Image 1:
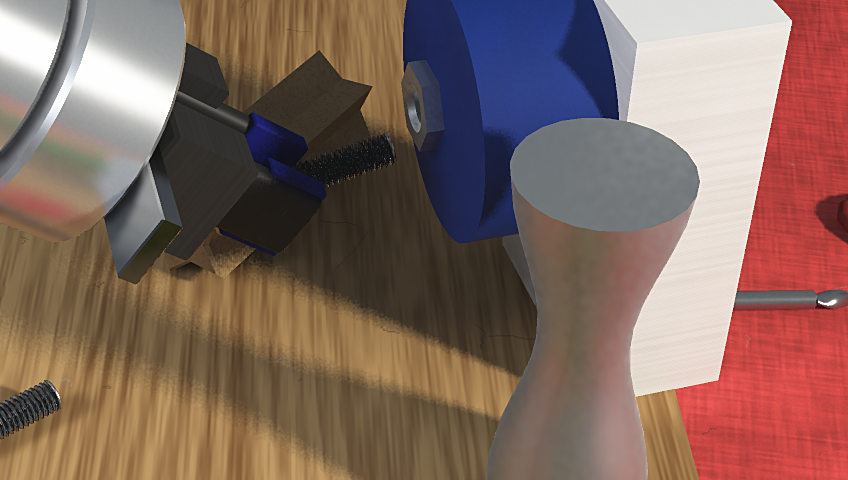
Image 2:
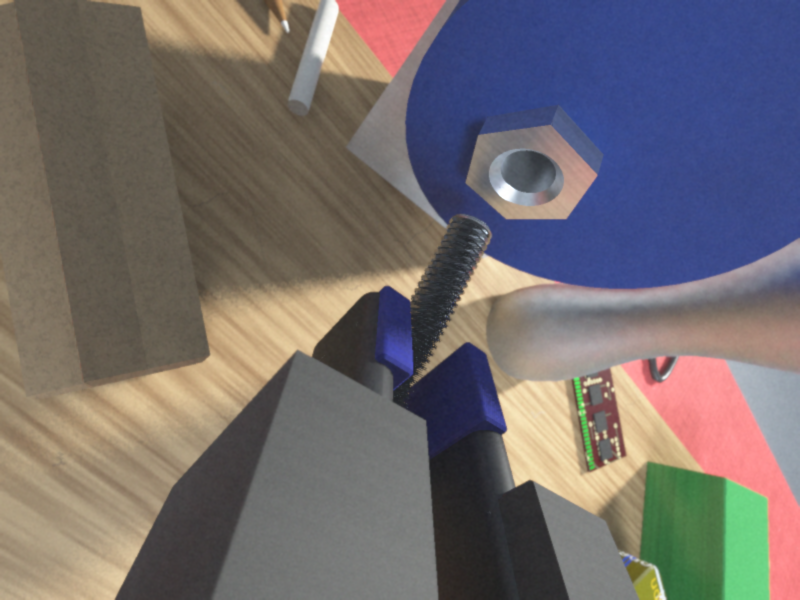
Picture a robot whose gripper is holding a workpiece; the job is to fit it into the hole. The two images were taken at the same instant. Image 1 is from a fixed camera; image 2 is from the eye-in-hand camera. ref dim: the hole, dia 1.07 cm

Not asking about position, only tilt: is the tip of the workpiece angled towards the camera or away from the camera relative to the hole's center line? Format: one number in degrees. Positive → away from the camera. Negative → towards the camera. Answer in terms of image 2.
-10.4
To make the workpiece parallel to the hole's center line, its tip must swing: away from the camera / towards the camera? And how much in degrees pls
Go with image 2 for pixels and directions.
10.4 degrees away
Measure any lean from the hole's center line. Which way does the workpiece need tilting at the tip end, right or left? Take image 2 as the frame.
Left
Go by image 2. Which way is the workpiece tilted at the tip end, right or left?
Right
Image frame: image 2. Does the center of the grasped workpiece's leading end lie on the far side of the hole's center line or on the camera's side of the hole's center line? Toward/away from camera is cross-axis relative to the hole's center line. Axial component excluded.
far side
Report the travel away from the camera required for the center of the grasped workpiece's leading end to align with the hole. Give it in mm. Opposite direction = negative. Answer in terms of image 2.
-11.2
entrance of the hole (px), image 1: [413, 107]
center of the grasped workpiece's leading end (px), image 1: [391, 147]
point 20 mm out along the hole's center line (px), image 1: [345, 117]
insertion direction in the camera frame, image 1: [0.96, -0.16, 0.24]
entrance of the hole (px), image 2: [524, 179]
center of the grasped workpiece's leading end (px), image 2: [471, 226]
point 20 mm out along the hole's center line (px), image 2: [492, 260]
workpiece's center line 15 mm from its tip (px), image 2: [442, 285]
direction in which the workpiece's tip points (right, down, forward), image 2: [0.46, -0.87, 0.20]
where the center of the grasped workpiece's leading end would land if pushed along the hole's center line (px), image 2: [481, 204]
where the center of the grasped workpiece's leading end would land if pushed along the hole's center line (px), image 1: [412, 144]
